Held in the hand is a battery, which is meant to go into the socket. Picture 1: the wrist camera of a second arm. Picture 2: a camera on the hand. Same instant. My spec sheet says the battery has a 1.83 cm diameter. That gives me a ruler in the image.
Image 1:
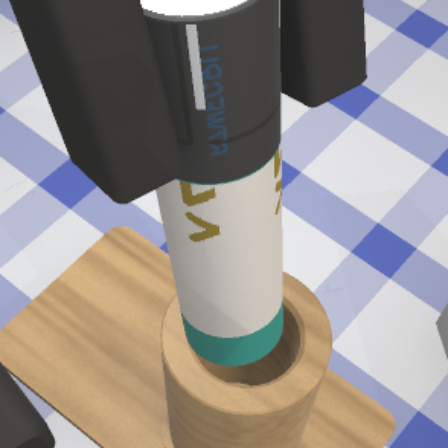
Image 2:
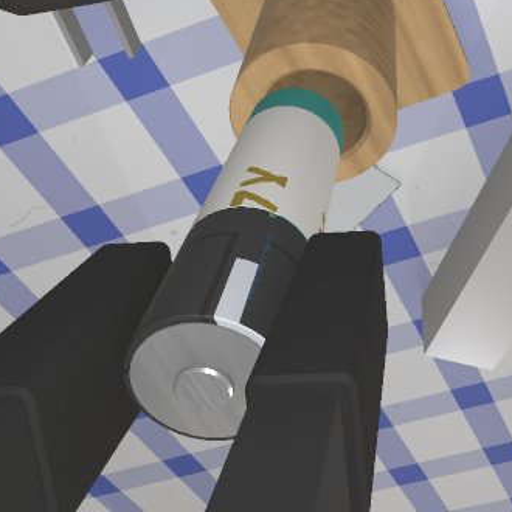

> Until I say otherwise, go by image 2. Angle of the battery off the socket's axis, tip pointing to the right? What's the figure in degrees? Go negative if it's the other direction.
+4
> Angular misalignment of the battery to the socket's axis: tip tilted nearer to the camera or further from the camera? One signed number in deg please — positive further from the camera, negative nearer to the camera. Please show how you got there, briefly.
Tip at [296, 131]
50 mm back along its center line: [237, 296]
If it were straight, that would be at [256, 340]
The difference has a component of 37.6 px nearer to the camera
At about 5.12 px/mm, that's 37.6 / 5.12 = 7.3 mm
Its rear end leans asin(7.3 / 50) = 8° that way, so its tip points further from the camera
Answer: +8
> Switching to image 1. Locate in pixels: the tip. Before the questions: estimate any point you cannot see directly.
[233, 326]
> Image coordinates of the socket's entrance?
[246, 334]
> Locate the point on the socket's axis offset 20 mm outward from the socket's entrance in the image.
[253, 276]
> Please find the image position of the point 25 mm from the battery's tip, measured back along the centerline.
[223, 230]
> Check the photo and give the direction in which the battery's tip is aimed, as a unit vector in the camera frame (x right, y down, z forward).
[0.08, 0.53, 0.85]
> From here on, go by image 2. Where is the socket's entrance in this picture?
[313, 119]
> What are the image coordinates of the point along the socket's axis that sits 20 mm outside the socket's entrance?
[303, 181]
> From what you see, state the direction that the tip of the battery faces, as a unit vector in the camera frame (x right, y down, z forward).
[0.02, -0.43, 0.90]
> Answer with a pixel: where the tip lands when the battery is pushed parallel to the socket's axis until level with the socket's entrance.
[299, 117]
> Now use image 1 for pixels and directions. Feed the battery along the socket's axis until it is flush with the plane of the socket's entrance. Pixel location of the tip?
[232, 338]
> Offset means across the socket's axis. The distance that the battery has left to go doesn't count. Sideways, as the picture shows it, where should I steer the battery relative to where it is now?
Further right
